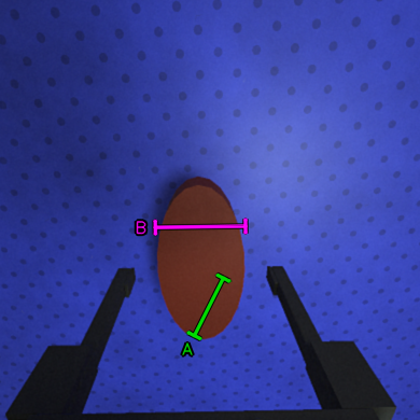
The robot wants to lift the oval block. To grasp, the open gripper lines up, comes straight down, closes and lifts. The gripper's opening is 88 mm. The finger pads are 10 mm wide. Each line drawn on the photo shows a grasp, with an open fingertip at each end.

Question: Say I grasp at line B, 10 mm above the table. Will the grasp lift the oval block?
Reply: Yes
